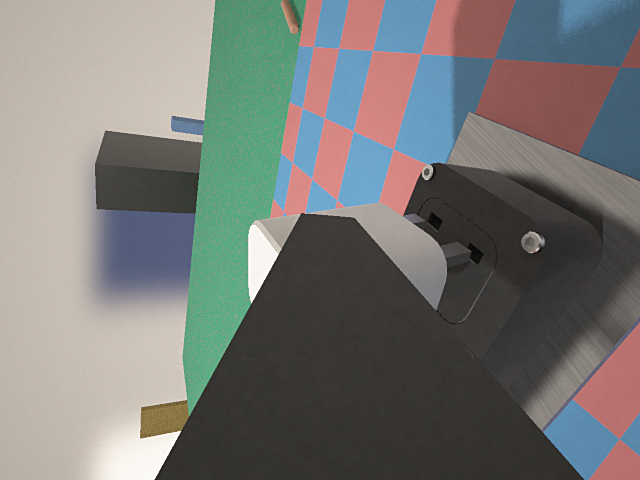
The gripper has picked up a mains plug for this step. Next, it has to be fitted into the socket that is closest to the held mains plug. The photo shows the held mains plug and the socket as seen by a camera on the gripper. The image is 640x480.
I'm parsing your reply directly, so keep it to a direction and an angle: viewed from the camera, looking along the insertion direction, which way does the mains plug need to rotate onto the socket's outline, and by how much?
clockwise 3°
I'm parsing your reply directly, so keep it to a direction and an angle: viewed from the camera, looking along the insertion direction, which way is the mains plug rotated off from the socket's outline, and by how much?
counterclockwise 3°
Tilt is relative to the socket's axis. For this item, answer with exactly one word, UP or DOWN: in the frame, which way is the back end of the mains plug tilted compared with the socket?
DOWN
